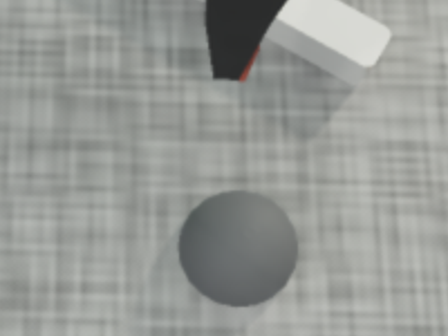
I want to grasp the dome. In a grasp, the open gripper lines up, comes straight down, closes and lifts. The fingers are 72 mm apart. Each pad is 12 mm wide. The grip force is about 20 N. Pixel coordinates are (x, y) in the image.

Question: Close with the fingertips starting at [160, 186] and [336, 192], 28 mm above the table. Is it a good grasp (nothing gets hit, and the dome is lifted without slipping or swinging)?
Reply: No
